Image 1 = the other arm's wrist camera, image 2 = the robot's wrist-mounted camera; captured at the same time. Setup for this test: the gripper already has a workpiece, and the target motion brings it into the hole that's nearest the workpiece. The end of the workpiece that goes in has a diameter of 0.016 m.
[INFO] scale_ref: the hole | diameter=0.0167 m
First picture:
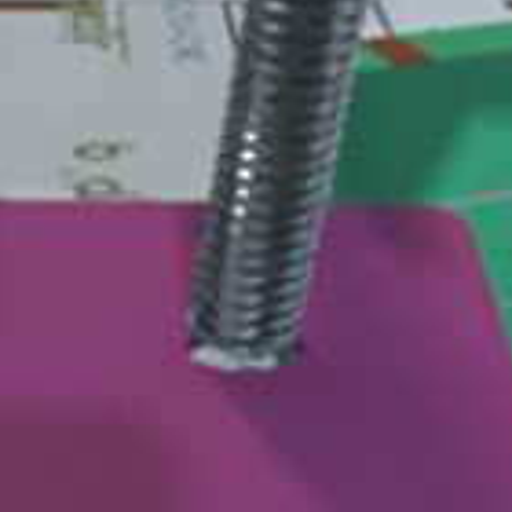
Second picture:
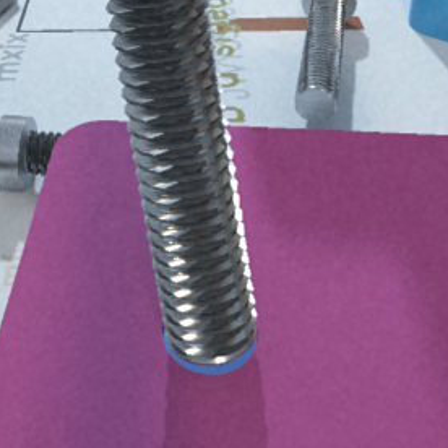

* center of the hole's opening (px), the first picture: (245, 345)
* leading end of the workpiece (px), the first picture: (242, 326)
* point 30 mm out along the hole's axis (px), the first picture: (248, 139)
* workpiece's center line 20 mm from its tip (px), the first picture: (266, 205)
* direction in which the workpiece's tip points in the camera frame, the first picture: [-0.23, 0.85, 0.47]
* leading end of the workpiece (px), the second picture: (212, 335)
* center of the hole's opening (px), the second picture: (209, 331)
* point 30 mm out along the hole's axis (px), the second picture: (210, 206)
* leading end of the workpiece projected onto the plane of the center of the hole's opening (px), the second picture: (212, 342)
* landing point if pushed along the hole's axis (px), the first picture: (241, 339)
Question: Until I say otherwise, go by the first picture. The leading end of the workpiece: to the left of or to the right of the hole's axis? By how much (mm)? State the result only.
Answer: 1 mm left
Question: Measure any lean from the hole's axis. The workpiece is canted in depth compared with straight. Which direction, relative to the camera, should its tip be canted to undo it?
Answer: Toward the camera
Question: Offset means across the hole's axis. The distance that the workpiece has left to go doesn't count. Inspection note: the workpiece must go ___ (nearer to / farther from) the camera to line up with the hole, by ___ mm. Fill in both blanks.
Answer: Nearer to, 2 mm
